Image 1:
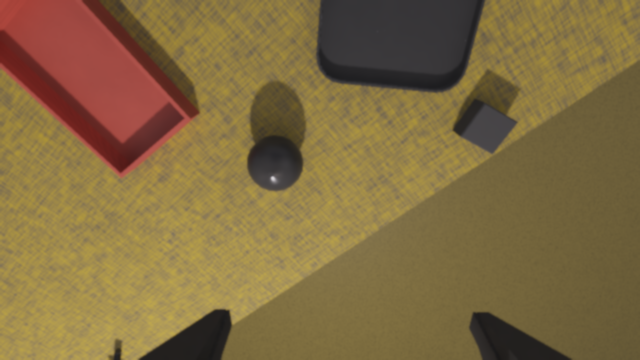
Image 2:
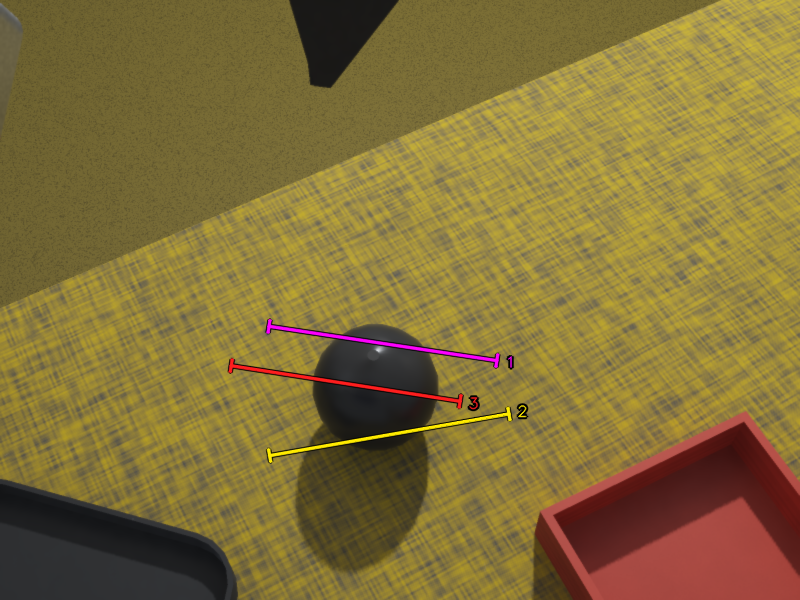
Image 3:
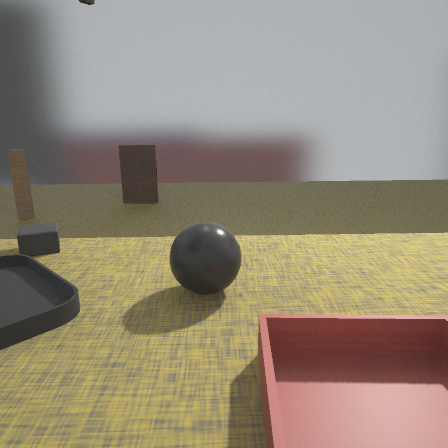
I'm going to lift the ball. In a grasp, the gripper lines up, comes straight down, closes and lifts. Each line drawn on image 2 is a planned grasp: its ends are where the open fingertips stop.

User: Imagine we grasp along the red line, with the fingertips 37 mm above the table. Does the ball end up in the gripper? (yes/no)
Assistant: yes

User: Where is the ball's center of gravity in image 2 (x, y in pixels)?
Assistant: (375, 387)
